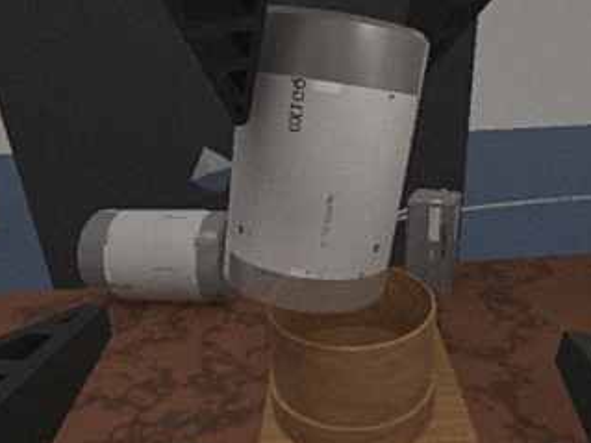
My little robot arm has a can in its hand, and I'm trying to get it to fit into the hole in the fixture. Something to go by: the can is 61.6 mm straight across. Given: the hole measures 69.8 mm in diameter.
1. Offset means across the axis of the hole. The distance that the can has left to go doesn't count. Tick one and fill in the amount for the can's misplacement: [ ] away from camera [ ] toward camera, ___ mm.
Toward camera, 14.0 mm
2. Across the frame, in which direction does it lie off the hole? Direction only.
left
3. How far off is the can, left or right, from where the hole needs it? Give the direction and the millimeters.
18.8 mm left
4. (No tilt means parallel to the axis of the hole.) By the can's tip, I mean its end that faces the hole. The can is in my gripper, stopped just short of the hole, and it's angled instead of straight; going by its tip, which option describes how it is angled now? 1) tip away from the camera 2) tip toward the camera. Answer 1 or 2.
2
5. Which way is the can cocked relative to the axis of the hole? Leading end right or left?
left
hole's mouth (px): (350, 298)
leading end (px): (304, 281)
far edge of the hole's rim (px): (346, 263)
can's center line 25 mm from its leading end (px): (312, 220)
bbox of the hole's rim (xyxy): [269, 263, 432, 346]
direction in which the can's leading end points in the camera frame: [-0.14, 0.94, 0.31]
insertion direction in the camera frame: [0.03, 0.91, 0.42]
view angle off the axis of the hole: 59.7°
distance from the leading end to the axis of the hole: 23.4 mm
